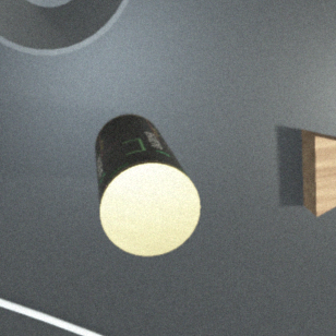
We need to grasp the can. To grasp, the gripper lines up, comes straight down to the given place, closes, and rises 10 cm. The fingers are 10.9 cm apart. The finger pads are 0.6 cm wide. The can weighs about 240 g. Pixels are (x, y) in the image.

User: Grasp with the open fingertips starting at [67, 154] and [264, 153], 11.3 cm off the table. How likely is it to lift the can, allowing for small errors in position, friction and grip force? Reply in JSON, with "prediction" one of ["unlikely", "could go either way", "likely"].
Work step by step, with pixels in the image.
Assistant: Way in: clear.
The fingers overlap it by 2.1 cm from their tips.
They only catch its edge, so the first finger pushes it aside.
Answer: {"prediction": "unlikely"}
